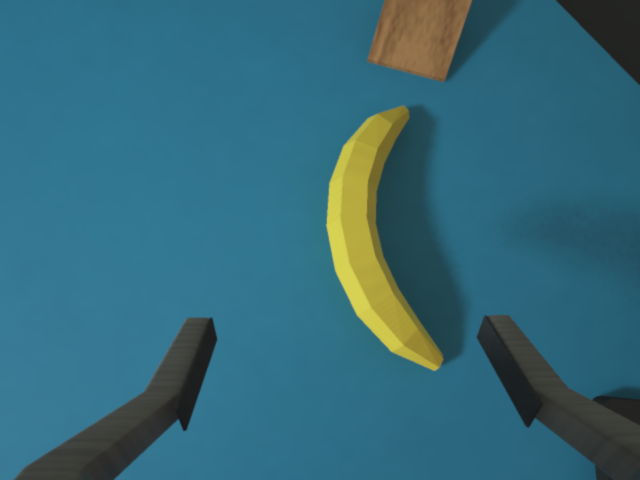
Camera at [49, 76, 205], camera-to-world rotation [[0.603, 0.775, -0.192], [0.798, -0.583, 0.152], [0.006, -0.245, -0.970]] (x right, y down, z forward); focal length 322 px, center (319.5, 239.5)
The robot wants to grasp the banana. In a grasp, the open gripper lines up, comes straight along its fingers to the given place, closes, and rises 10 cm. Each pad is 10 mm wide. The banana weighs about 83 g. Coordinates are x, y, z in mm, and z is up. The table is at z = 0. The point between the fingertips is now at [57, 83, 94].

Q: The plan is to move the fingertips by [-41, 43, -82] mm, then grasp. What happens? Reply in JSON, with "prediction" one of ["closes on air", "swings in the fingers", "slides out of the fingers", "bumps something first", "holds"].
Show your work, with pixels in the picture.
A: Open fingertips: [278, 227] and [419, 226]
Their height above the table: 12 mm
Way in: clear.
The fingers overlap it by 25 mm from their tips.
Width at the pads: 31 mm
Once gripped, the pads press on it about 10° from head-on.
Weight: about 83 g
Center of mass: [368, 224]
The pads can hold that.
Answer: {"prediction": "holds"}

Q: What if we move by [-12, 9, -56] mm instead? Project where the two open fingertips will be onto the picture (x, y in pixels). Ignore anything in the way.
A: [251, 295] and [422, 294]

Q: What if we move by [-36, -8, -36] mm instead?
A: [182, 272] and [373, 271]

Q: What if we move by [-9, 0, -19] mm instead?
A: [218, 309] and [441, 307]

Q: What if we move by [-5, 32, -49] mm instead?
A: [294, 276] and [471, 275]

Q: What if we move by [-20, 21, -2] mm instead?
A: [237, 246] and [481, 245]

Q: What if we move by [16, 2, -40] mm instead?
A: [267, 354] and [465, 352]

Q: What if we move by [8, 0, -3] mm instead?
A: [230, 347] and [491, 345]
